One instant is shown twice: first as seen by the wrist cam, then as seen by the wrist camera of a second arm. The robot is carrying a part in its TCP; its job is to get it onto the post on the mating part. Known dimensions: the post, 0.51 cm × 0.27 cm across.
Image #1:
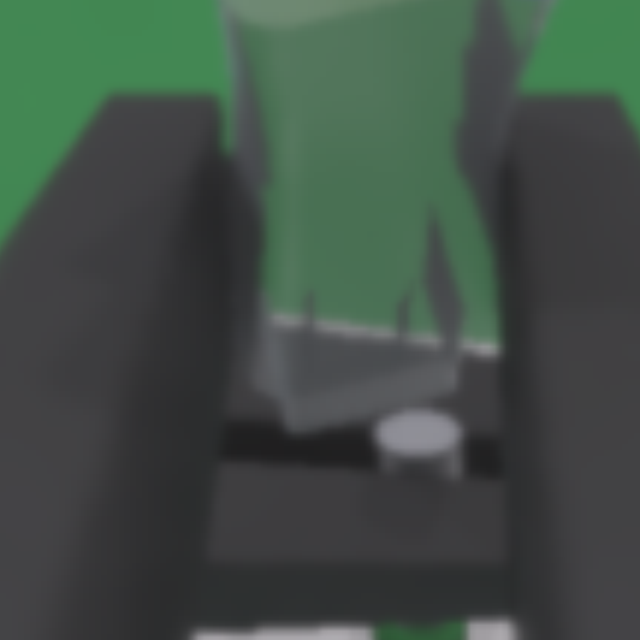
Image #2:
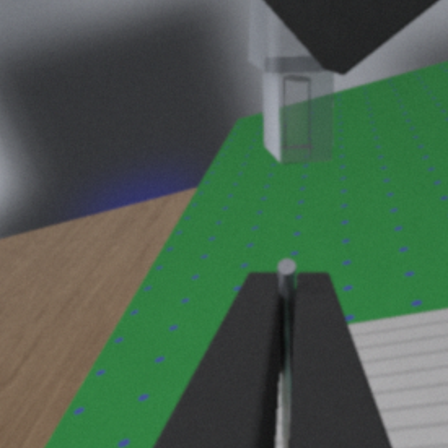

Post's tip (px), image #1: [418, 432]
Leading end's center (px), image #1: [355, 357]
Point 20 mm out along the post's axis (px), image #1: [417, 317]
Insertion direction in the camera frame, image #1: [0.02, 0.37, 0.93]
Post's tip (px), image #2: [286, 266]
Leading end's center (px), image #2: [297, 153]
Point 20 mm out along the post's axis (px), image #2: [284, 135]
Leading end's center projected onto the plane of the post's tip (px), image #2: [298, 276]
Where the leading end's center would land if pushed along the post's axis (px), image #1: [363, 459]

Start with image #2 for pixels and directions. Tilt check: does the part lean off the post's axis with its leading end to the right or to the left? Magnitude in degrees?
0 deg

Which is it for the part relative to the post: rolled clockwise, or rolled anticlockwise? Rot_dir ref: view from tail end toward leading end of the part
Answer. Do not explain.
Anticlockwise

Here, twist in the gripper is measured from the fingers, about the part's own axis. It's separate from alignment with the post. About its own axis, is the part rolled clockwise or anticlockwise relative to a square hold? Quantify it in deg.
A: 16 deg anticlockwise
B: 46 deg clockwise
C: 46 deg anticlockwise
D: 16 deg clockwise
A

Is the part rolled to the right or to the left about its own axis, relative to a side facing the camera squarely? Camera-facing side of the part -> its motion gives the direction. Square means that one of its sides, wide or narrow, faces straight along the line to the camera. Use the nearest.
Right

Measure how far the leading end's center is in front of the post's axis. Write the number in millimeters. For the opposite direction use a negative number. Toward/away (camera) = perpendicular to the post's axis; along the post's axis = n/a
3

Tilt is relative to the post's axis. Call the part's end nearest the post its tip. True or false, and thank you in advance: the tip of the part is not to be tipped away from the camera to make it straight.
False

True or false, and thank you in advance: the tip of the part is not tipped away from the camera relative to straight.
True

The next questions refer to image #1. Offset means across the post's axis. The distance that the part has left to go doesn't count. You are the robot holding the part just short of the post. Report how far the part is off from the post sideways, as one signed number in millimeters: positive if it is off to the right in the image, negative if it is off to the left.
-3 mm

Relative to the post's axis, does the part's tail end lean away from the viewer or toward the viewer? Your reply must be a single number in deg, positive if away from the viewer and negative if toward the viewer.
0
